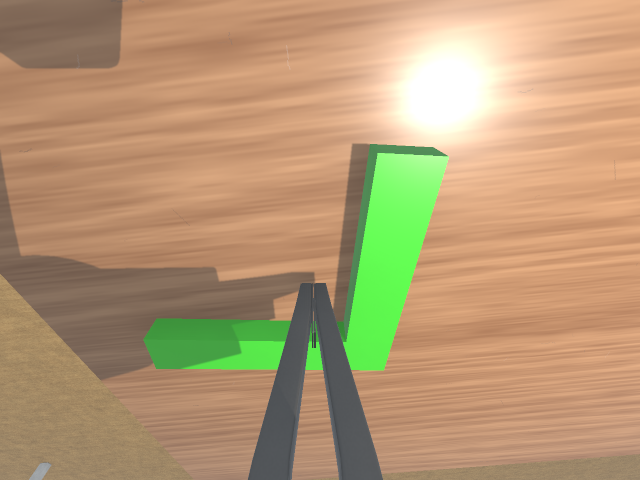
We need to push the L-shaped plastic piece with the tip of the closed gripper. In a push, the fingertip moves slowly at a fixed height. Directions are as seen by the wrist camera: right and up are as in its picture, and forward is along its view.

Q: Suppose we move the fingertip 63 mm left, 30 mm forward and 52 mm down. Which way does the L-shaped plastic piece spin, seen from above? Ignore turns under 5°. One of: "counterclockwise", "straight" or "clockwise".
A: counterclockwise

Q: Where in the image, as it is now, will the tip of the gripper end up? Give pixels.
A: [221, 359]

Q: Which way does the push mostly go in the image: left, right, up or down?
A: left

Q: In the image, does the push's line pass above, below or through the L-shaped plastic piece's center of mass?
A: Above it

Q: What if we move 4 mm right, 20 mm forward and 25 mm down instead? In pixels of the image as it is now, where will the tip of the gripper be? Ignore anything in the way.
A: [320, 323]
